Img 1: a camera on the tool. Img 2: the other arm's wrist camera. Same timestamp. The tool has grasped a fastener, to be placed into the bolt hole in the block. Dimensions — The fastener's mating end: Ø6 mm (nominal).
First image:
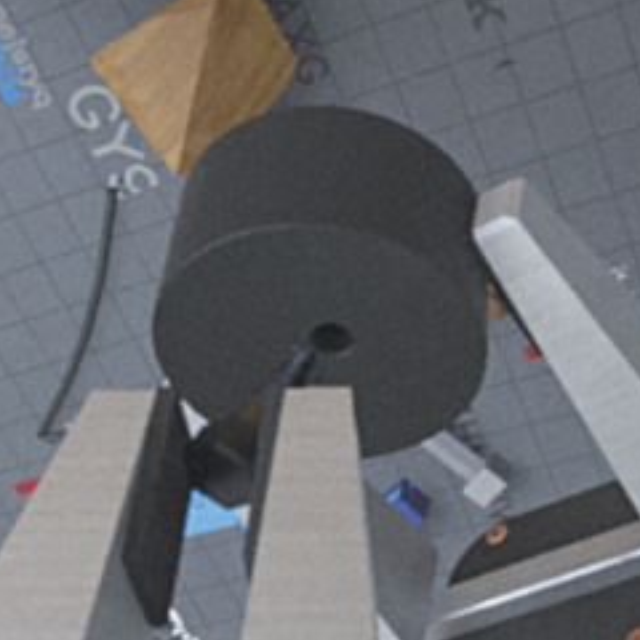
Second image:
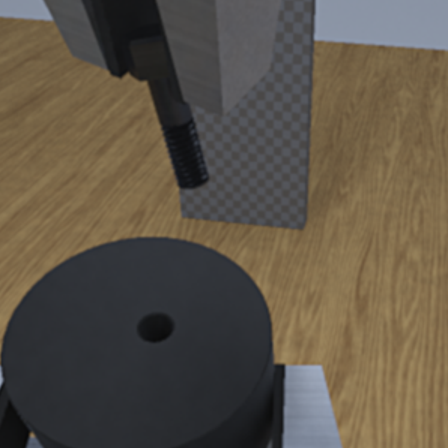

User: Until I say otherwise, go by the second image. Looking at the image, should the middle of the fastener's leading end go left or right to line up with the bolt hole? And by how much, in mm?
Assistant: 12.6 mm left

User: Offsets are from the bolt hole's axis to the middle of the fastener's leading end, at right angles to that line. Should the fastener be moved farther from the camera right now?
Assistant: No

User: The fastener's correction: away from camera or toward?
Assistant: Toward the camera.

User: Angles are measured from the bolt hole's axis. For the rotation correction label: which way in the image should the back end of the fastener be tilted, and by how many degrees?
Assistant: Right, 4°

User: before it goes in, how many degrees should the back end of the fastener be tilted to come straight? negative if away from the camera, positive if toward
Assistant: +20°

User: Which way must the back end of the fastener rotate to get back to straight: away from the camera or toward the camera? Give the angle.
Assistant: Toward the camera, 20°

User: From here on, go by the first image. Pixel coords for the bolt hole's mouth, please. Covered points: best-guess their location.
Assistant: [330, 340]

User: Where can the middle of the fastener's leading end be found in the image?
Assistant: [304, 363]

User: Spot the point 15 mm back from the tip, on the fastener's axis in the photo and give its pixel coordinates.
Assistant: [255, 431]

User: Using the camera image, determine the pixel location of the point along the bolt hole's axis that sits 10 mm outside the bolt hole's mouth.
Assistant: [325, 388]

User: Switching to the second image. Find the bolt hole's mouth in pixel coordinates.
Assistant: [155, 327]

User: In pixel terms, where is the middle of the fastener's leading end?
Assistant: [193, 182]

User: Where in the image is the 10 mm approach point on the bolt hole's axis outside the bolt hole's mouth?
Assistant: [145, 294]

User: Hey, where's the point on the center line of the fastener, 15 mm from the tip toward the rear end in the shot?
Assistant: [169, 94]

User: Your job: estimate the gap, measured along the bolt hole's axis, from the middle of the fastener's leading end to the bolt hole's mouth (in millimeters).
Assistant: 22.1

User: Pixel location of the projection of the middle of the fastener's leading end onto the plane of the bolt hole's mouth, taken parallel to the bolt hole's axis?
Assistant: [208, 267]

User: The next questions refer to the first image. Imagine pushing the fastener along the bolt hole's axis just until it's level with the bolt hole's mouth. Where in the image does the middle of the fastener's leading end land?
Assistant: [318, 251]
